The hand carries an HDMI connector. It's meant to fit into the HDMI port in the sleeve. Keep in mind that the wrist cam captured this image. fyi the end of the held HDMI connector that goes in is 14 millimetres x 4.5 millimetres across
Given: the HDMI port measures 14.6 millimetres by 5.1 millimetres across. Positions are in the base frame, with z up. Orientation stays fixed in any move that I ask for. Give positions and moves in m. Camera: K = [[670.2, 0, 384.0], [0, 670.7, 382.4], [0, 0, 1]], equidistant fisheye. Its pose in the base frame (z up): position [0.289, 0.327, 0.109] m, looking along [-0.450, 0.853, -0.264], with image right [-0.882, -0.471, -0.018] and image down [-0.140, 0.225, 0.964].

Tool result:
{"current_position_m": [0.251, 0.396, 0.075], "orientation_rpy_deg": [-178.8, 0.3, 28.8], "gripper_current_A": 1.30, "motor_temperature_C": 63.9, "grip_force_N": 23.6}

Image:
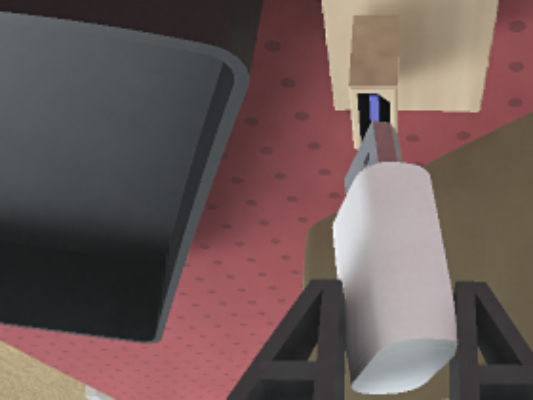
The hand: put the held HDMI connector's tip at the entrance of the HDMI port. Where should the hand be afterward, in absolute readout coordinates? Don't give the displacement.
[0.248, 0.402, 0.064]
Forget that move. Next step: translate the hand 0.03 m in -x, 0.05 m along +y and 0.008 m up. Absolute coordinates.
[0.221, 0.446, 0.083]
